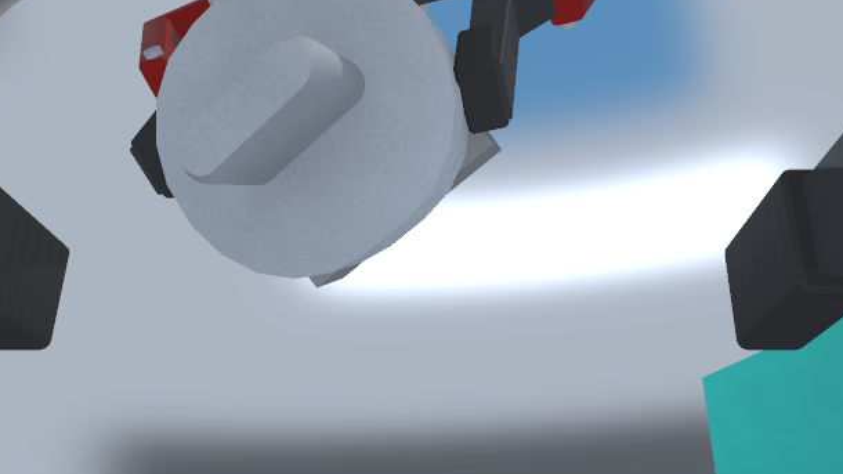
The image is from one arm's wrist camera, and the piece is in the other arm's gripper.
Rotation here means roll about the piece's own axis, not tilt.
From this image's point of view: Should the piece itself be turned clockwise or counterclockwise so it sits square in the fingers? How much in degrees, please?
Clockwise, 27°

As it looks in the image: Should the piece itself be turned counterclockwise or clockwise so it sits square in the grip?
Clockwise

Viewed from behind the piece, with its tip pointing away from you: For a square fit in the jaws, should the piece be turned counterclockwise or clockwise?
Counterclockwise

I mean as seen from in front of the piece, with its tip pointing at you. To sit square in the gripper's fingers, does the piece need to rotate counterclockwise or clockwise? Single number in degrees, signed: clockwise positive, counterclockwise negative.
27
